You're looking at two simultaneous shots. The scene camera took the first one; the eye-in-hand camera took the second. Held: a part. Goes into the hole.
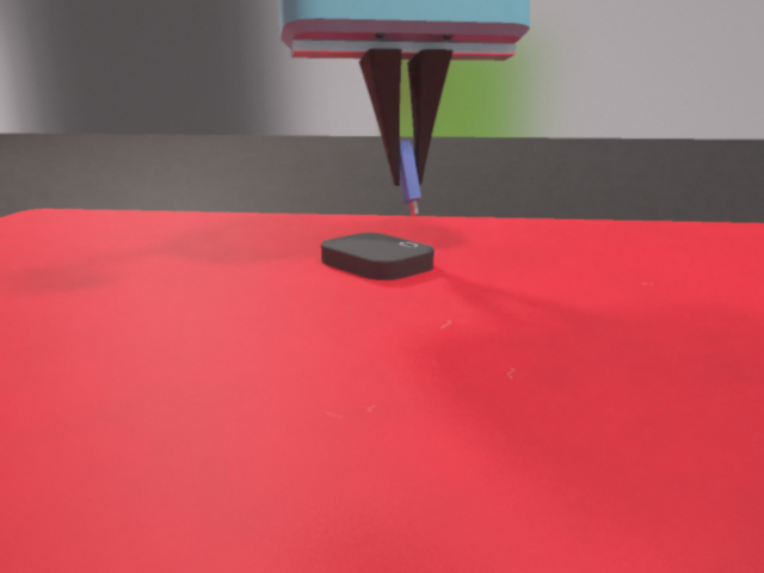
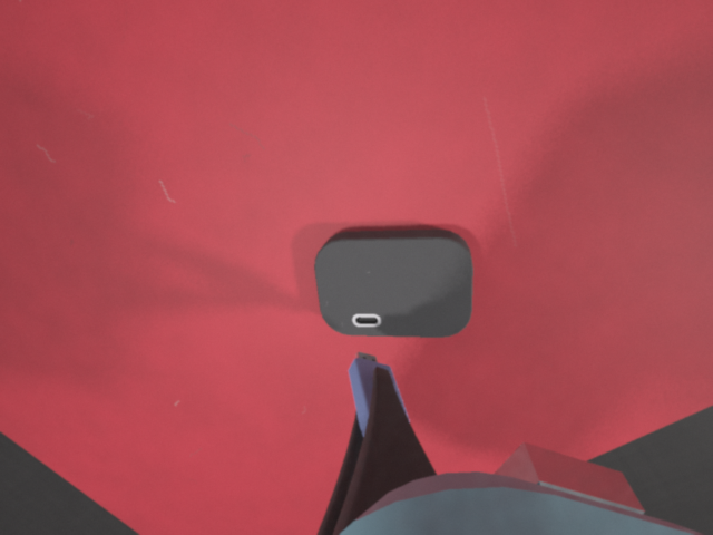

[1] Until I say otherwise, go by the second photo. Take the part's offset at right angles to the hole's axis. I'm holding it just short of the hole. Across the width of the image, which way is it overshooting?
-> To the right.
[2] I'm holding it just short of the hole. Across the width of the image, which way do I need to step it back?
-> To the left.
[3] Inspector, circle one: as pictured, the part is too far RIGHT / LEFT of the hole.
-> Right
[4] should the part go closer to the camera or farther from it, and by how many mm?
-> closer to the camera, 5 mm
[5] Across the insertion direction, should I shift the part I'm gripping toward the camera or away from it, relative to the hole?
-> I should shift it toward the camera.
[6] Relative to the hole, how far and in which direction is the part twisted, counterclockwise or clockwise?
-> It's twisted 29° clockwise.
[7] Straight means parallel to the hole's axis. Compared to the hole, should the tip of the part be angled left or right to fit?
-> Right.
